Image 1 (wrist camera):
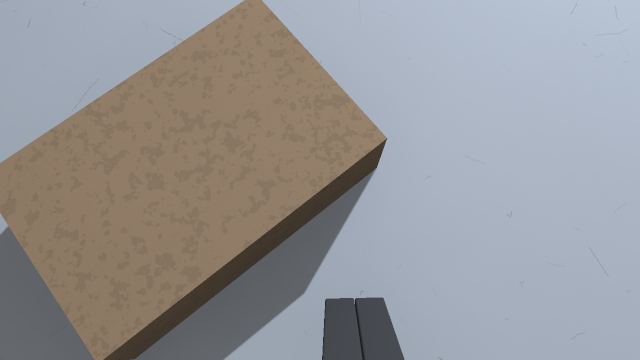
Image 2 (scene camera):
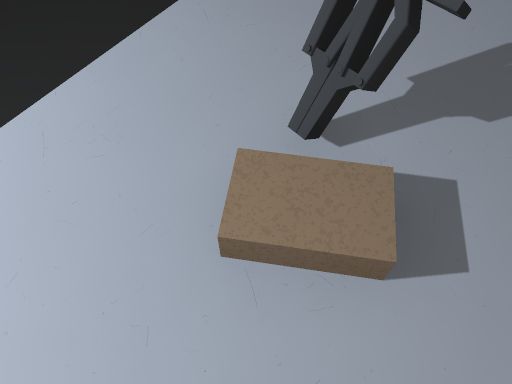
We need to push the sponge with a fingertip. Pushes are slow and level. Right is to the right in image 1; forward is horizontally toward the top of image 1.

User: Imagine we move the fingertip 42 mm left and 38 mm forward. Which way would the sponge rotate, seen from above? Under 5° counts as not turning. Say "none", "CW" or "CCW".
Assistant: none
